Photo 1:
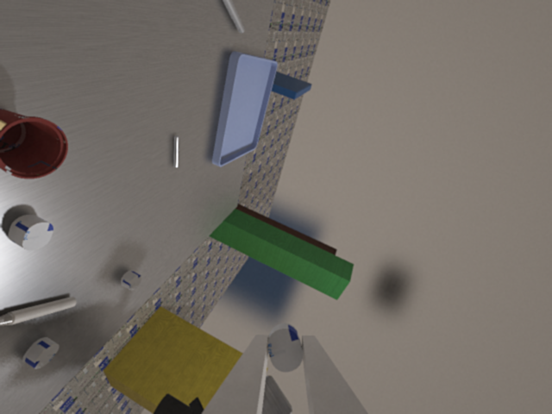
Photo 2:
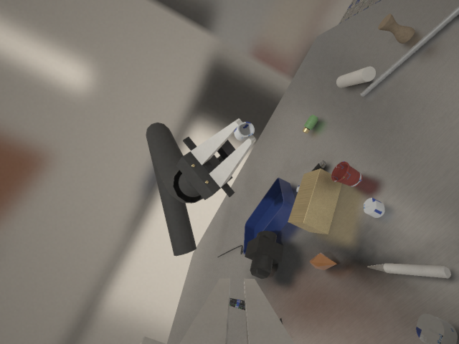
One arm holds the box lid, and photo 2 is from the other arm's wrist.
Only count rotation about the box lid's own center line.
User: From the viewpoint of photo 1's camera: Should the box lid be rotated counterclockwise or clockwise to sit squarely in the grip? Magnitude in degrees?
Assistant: Clockwise, 16 degrees
